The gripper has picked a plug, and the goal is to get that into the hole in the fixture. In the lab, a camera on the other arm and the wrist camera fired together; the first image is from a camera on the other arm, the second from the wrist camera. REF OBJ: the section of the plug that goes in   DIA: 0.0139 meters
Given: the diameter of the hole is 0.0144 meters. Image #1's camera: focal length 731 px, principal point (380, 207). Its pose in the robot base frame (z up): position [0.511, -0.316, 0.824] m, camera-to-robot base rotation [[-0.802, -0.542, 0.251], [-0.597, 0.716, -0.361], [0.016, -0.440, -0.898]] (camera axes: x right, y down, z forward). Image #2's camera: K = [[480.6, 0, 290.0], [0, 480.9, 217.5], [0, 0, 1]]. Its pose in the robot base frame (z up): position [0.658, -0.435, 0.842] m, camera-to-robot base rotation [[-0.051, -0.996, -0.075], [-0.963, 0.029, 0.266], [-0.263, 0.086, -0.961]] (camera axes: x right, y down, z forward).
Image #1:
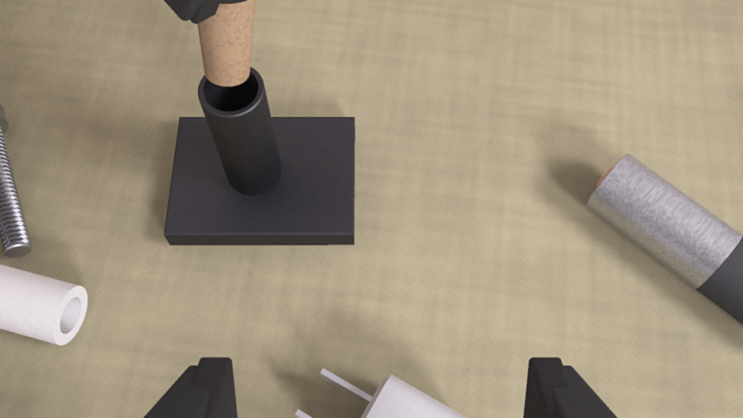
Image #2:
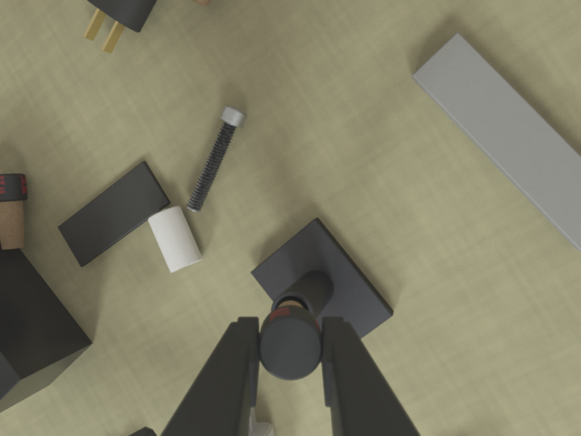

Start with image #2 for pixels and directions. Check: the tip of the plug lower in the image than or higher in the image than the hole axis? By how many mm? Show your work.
Tip at (290, 315), hole at (291, 313)
Gap along the axis ≈ 5.4 mm
Pushed straight in, it lands at (294, 311)
Its miss has a component of 2.5 px up in the image
Scale that way ≈ 2.53 px/mm
Offset = 2.5 / 2.53 = 1.0 mm
So: Higher, 1.0 mm
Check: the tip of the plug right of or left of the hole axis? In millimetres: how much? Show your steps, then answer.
Tip at (290, 315), hole at (291, 313)
Gap along the axis ≈ 5.4 mm
Pushed straight in, it lands at (294, 311)
Its miss has a component of 2.4 px right
Scale that way ≈ 2.5 px/mm
Offset = 2.4 / 2.5 = 1.0 mm
So: Right, 1.0 mm
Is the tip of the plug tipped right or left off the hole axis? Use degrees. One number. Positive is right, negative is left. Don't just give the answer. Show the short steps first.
Tip at (290, 315)
30 mm back along its center line: (290, 337)
If it were straight, that would be at (265, 342)
The difference has a component of 24.1 px right
At about 3.06 px/mm, that's 24.1 / 3.06 = 7.9 mm
Its back end leans asin(7.9 / 30) = 15° that way, so its tip points left
So: -15
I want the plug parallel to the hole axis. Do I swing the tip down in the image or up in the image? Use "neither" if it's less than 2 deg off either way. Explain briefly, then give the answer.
Tip at (290, 315)
30 mm back along its center line: (290, 337)
If it were straight, that would be at (265, 342)
The difference has a component of 5.9 px up in the image
At about 3.09 px/mm, that's 5.9 / 3.09 = 1.9 mm
Its back end leans asin(1.9 / 30) = 4° that way, so its tip points down in the image
So: Up
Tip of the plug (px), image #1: (227, 71)
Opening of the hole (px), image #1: (230, 88)
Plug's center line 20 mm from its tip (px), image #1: (225, 5)
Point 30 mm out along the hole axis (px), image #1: (208, 10)
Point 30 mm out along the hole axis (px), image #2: (267, 339)
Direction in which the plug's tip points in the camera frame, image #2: [0.00, -0.03, 1.00]
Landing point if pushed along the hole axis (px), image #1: (230, 84)
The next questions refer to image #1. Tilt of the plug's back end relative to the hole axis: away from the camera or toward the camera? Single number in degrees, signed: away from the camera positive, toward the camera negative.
11
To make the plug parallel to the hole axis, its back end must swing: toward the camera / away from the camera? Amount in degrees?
Toward, 11 deg
